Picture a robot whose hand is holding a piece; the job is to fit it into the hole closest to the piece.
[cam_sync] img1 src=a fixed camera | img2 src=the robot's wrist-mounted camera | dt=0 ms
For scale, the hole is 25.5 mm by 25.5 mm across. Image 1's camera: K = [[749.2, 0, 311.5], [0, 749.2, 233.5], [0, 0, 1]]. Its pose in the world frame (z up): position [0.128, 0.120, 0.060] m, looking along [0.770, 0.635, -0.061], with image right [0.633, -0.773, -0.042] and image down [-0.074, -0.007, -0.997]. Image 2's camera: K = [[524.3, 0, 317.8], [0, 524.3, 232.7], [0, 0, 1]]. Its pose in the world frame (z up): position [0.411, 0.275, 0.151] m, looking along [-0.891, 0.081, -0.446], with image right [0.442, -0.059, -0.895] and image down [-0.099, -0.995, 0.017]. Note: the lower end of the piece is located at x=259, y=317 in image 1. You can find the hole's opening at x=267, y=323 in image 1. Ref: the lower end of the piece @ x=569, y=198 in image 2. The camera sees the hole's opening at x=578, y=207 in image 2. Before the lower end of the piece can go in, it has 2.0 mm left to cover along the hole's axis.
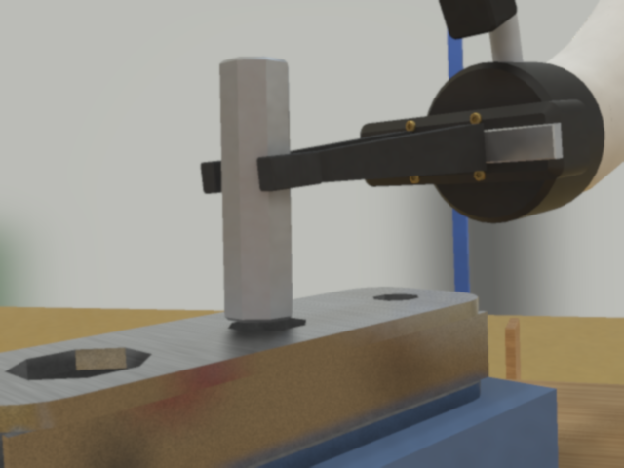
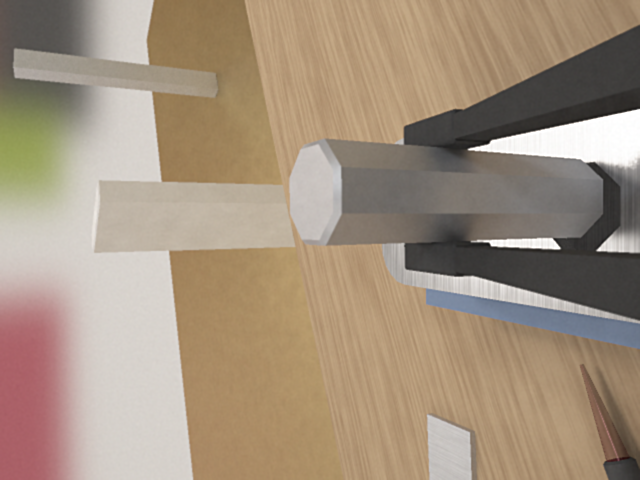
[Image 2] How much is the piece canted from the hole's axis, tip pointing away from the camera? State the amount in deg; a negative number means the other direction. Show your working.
Tip at x=569, y=198
50 mm back along its center line: x=436, y=196
If it were straight, that would be at x=432, y=196
The difference has a component of 4.6 px nearer to the camera
At about 2.61 px/mm, that's 4.6 / 2.61 = 1.8 mm
Its back end leans asin(1.8 / 50) = 2° that way, so its tip points further from the camera
Answer: 2
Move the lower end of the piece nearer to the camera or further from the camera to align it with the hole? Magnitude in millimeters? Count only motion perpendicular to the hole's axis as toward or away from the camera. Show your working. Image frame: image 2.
Image 2: tip at x=569, y=198, hole at x=578, y=207
Image 1: tip at x=259, y=317, hole at x=267, y=323
Let g be the gap along the axis, d the offset away from image 2's camera, and s the offset downward in image 2
s ≈ -2.5 mm
In image 2 it looks 2.4 mm out along the axis: 0.6 g + 0.8 d + 0.01 s = 2.4
In image 1 it looks 2.1 mm out along the axis: 0.98 g - 0.11 d - 0.14 s = 2.1
Solving: g = 2.0 mm, d = 1.6 mm
Answer: 1.6 mm nearer
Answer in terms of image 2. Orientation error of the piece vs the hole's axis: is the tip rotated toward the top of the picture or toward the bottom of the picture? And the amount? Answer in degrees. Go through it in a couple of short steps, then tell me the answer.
Tip at x=569, y=198
50 mm back along its center line: x=436, y=196
If it were straight, that would be at x=432, y=196
The difference has a component of 0.3 px toward the top of the picture
At about 4.06 px/mm, that's 0.3 / 4.06 = 0.1 mm
Its back end leans asin(0.1 / 50) = 0° that way
Answer: 0°
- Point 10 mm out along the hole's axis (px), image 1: x=266, y=294
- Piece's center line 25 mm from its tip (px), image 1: x=257, y=243
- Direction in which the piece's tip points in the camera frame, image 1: [0.02, 1.00, 0.04]
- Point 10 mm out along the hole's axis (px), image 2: x=554, y=207
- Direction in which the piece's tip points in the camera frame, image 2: [0.88, -0.02, 0.48]
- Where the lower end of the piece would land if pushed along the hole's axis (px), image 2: x=573, y=198
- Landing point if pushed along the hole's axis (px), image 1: x=259, y=323
